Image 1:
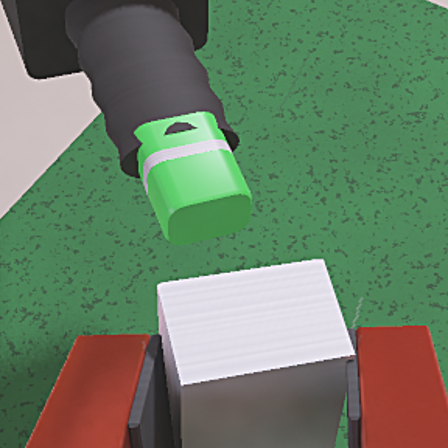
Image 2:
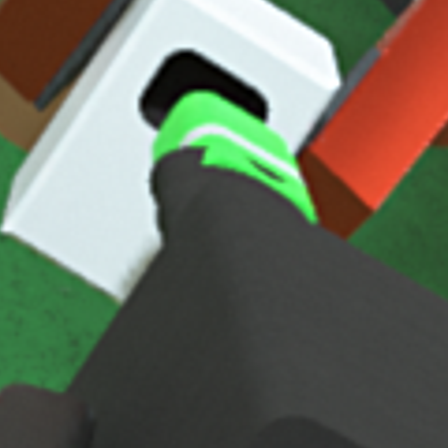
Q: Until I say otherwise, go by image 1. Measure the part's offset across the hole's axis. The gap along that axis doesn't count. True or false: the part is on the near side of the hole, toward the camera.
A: True
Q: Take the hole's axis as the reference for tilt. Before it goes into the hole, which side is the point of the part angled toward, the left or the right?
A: It's angled toward the right.
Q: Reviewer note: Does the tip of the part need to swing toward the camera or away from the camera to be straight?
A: The tip needs to swing 2° toward the camera.
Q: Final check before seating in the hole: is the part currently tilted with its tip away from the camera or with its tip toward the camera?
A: It is tilted with its tip 2° away from the camera.
